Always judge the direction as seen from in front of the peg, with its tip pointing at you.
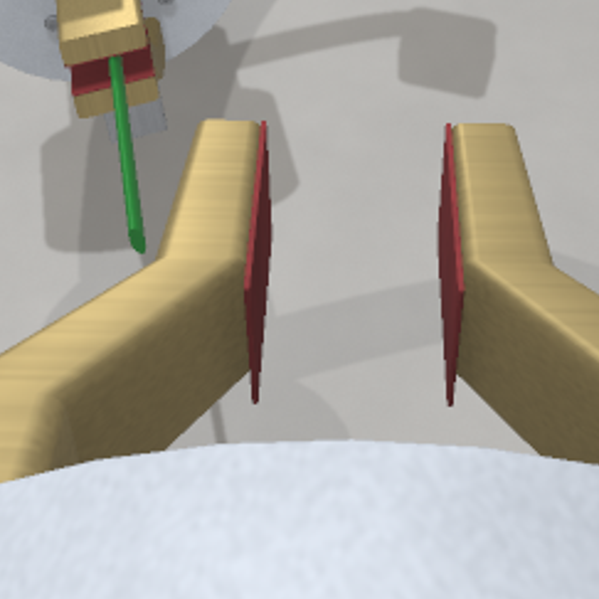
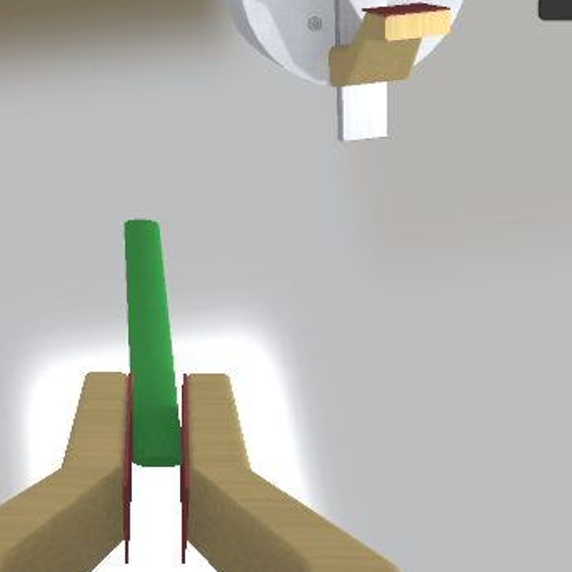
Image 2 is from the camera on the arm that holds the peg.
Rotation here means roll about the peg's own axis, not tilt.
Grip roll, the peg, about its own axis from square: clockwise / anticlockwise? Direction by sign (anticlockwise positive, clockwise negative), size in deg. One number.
+5
